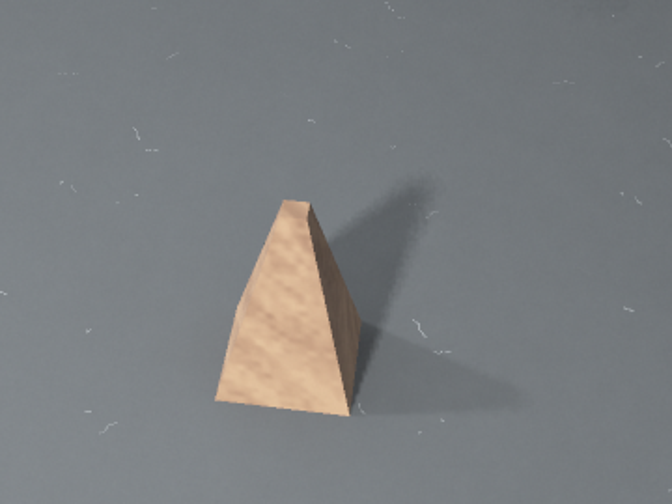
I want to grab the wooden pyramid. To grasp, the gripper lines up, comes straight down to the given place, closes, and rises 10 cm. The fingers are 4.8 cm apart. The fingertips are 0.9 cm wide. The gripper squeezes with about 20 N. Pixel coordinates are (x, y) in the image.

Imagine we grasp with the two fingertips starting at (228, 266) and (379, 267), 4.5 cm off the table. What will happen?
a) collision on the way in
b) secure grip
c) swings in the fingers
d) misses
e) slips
b
